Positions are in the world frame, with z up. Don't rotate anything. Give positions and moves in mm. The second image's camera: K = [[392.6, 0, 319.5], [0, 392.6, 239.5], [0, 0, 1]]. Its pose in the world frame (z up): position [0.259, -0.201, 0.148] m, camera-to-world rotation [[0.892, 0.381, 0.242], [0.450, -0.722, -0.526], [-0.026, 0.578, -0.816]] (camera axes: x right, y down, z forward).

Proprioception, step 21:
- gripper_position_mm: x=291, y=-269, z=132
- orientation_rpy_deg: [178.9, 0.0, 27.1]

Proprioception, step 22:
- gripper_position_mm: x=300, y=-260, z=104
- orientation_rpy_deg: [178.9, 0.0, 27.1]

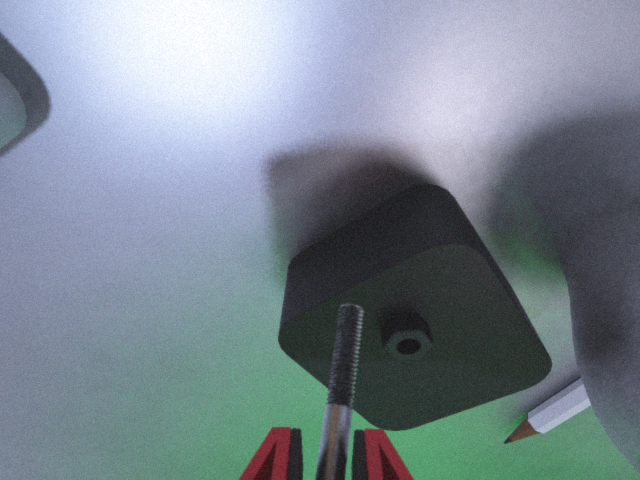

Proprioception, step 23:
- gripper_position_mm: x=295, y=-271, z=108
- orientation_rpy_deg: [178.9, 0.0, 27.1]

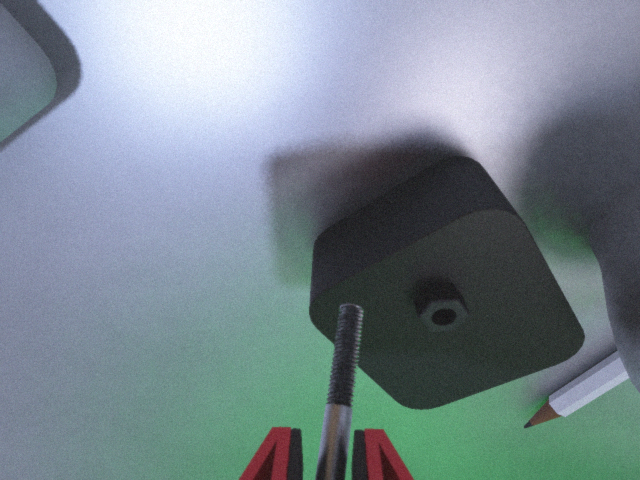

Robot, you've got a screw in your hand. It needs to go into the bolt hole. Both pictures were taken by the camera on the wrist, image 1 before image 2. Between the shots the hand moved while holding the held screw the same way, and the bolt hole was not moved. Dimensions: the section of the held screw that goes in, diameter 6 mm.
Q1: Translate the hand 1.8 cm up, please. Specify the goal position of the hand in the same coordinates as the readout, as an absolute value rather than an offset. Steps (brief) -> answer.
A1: Now at x=295, y=-271, z=108
Move by x=0, y=0, z=18
x: 295 + 0 = 295
y: -271 + 0 = -271
z: 108 + 18 = 126
=> x=295, y=-271, z=126
